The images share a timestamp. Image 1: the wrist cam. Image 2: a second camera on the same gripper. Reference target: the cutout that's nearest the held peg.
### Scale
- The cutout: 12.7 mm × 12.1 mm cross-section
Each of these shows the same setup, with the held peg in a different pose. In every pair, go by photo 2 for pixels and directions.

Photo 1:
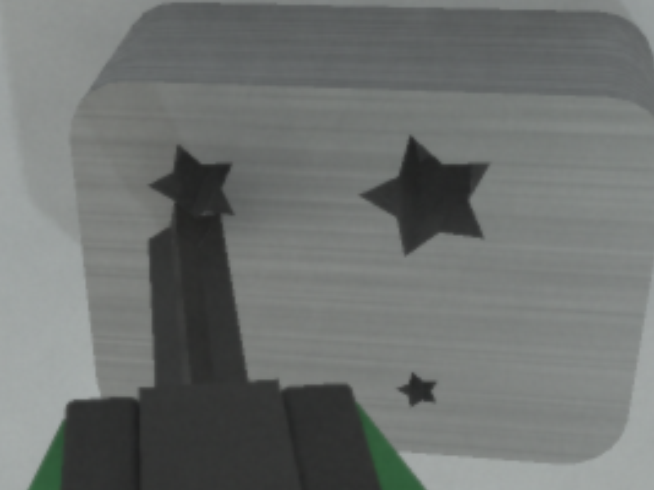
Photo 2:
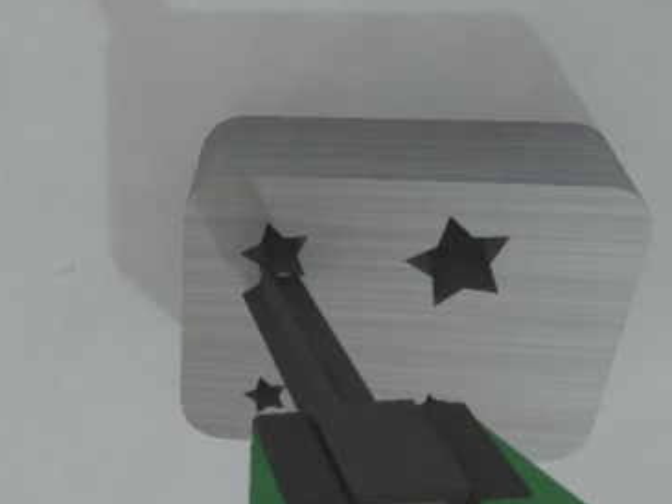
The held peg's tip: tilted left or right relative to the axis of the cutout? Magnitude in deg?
14° left
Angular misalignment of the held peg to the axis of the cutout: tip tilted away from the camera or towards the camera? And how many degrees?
4° away
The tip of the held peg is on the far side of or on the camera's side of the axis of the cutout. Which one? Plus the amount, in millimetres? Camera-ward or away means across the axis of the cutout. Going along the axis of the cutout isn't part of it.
5 mm to the far side
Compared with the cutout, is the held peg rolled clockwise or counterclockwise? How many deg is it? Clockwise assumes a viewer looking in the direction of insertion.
0°
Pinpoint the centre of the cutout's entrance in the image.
[276, 254]

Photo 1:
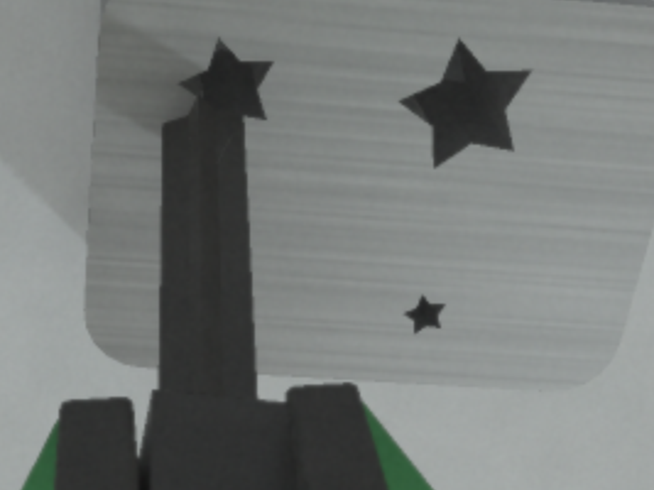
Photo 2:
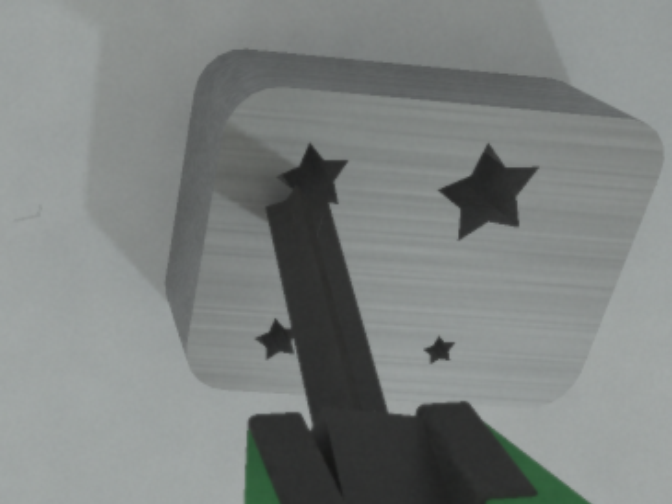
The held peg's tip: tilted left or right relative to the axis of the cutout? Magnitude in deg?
2° right
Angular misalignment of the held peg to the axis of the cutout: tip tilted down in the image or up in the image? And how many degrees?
18° up
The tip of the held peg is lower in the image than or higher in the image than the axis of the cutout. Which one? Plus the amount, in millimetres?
4 mm lower
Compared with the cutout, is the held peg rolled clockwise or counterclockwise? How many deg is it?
3° clockwise
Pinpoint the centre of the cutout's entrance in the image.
[313, 179]
